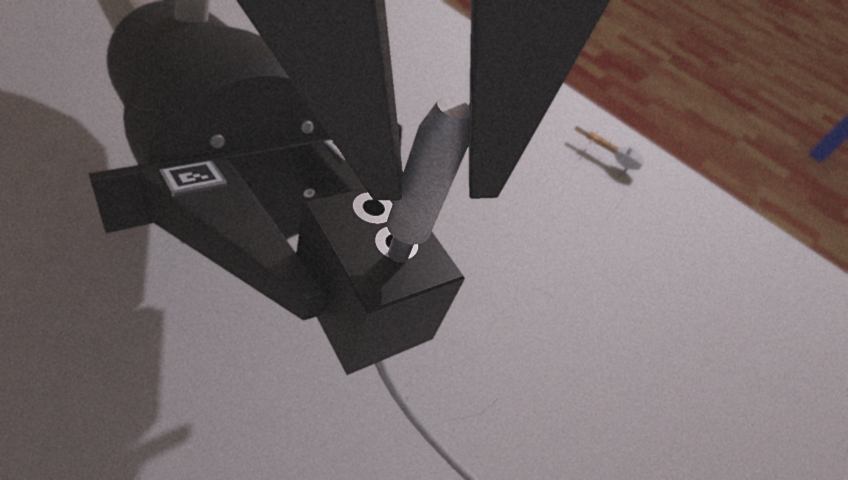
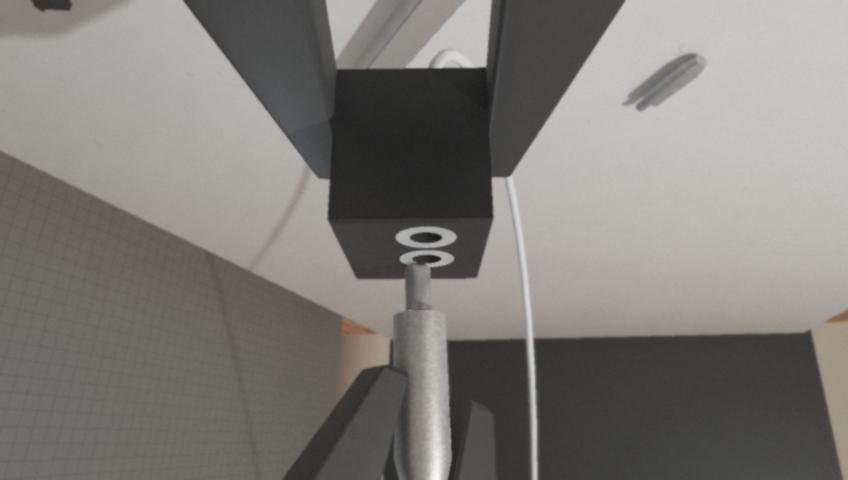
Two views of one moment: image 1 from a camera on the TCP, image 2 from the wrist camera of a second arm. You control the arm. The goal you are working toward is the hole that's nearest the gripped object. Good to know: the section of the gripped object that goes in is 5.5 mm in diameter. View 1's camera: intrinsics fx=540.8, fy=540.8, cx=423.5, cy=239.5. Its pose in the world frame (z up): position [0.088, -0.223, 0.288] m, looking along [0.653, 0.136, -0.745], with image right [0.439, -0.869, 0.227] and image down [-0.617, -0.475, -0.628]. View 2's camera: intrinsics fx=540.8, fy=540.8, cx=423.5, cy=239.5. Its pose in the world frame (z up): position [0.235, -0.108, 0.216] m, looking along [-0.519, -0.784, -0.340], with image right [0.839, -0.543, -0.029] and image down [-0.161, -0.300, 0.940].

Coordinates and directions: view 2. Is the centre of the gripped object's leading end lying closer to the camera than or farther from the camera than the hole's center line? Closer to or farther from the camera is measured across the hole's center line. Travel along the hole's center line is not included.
Farther
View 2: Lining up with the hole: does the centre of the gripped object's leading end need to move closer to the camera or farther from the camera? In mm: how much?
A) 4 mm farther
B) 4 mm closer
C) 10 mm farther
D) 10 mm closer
B
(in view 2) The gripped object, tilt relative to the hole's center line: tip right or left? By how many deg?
2° left
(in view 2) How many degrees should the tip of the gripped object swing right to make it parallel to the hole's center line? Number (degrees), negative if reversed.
2
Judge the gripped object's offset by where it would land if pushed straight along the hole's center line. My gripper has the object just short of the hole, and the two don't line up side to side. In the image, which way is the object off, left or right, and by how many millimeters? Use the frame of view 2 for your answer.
Left, 2 mm
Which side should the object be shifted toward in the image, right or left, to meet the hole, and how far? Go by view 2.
Right, 2 mm
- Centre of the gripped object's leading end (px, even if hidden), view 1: (397, 255)
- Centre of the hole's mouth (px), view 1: (396, 242)
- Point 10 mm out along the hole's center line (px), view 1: (405, 217)
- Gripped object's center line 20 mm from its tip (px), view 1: (418, 200)
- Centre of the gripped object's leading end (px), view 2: (417, 265)
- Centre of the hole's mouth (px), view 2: (426, 258)
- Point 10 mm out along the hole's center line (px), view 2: (427, 306)
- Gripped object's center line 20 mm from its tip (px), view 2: (420, 359)
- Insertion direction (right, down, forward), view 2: [0.00, -0.94, 0.34]
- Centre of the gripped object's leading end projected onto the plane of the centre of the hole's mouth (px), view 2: (417, 264)
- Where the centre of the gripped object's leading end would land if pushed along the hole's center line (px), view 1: (397, 256)
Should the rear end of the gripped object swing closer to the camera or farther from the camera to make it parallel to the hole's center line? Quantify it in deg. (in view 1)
1° closer
